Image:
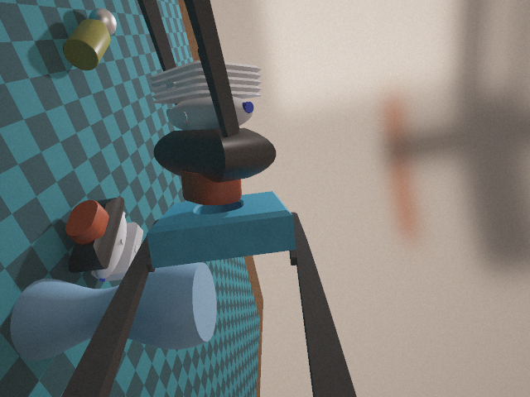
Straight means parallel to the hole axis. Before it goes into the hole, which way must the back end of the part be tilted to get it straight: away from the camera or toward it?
The back end must be tilted 3° away from the camera.

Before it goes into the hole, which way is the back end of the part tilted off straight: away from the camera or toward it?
The back end is tilted 3° toward the camera.

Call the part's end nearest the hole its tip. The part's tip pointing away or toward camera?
away

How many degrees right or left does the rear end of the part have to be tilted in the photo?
4° left.

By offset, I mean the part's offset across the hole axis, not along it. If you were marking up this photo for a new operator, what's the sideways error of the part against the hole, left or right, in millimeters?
Left, 2.6 mm

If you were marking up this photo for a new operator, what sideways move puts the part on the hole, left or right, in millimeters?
Right, 2.6 mm

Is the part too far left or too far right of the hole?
left
